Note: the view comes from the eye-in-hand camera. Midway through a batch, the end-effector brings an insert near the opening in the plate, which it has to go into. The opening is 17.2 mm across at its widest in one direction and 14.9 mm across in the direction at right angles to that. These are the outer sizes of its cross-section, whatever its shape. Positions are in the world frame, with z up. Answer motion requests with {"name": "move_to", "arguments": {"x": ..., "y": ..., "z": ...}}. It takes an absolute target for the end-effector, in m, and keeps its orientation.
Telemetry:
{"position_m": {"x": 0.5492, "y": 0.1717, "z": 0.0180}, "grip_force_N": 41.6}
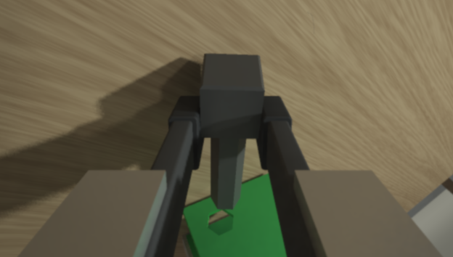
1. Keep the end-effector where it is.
{"name": "move_to", "arguments": {"x": 0.5492, "y": 0.1717, "z": 0.0180}}
